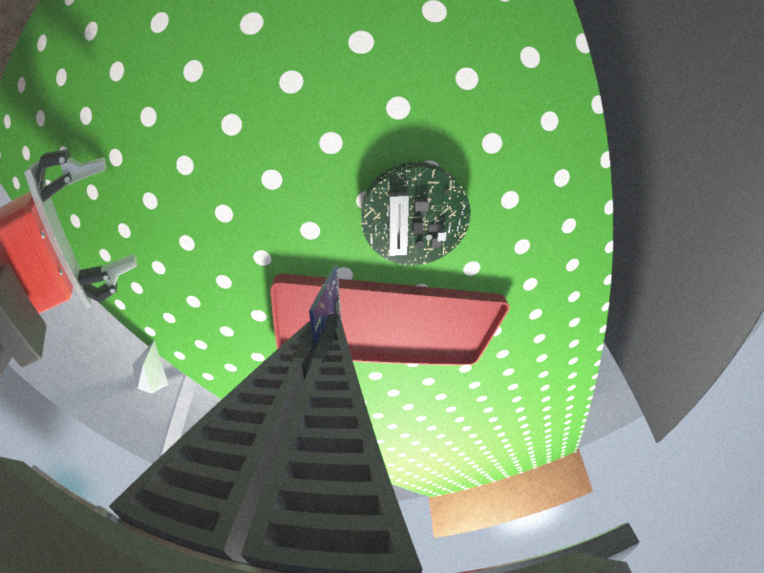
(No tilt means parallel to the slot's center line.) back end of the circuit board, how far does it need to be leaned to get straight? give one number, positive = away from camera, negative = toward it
+21.8°
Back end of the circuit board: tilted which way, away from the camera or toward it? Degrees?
Toward the camera, 21.8°
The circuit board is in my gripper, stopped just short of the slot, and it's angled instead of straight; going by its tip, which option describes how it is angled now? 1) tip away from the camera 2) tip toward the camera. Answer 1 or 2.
1
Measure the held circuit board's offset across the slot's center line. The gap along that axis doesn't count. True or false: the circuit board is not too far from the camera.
True
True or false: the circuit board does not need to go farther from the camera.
False
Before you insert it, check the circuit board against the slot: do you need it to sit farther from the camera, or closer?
Farther
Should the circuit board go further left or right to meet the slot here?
right
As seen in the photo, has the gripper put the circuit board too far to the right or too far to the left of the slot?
It has put it too far to the left.
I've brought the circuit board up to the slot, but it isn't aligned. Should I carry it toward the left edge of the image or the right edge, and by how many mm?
The right edge, 41 mm
